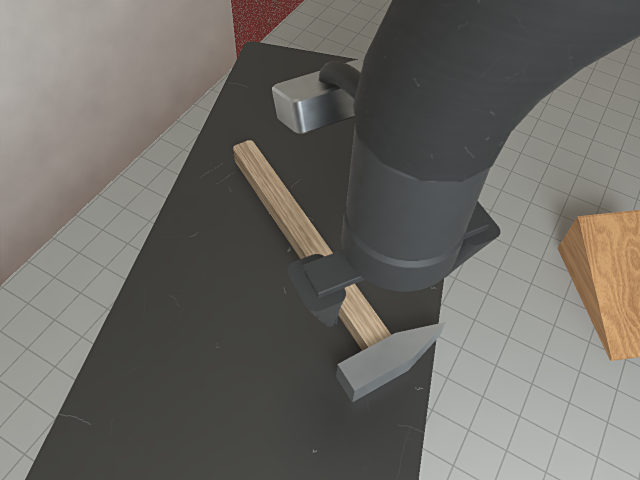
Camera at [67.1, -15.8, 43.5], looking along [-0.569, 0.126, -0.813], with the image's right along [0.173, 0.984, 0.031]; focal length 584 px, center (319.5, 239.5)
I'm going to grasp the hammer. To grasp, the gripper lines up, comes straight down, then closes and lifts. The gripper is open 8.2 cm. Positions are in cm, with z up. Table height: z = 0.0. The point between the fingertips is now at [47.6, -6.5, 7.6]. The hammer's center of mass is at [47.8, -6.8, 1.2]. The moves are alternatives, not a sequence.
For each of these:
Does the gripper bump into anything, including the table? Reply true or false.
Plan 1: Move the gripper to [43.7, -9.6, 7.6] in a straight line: false
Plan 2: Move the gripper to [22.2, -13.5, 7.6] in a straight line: false
